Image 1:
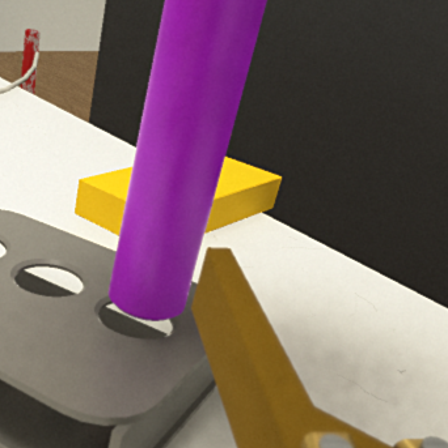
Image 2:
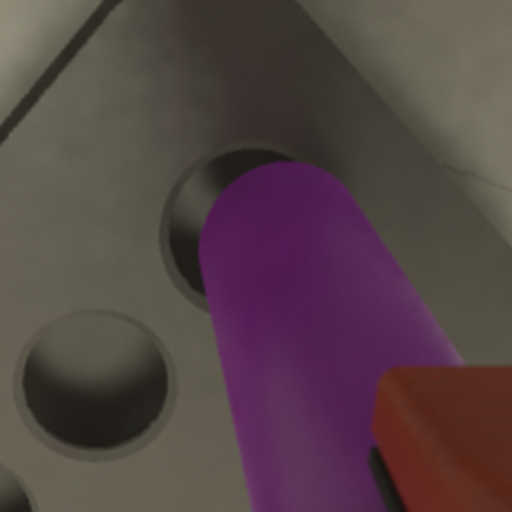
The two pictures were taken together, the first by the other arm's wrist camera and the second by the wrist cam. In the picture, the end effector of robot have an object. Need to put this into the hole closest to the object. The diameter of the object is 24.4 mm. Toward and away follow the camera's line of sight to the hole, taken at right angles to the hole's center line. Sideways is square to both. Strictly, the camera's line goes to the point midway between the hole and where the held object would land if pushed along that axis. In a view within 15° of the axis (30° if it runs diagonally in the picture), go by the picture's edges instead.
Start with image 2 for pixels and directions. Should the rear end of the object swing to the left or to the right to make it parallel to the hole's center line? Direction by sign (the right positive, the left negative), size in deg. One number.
0
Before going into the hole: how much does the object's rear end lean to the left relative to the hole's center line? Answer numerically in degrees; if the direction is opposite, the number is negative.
0
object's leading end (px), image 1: (145, 303)
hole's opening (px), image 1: (136, 315)
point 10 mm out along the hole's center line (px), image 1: (141, 288)
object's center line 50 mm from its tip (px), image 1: (180, 152)
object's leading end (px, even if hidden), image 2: (279, 243)
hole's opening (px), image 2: (248, 234)
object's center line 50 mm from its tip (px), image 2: (333, 374)
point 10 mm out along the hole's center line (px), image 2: (255, 254)
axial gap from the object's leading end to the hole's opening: 7 mm
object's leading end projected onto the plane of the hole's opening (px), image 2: (274, 229)
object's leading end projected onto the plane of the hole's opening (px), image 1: (141, 321)
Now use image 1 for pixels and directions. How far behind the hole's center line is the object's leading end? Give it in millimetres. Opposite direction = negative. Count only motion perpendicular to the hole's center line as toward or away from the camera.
-3
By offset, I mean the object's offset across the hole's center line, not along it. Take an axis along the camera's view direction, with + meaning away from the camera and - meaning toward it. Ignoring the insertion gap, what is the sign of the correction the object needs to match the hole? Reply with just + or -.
+
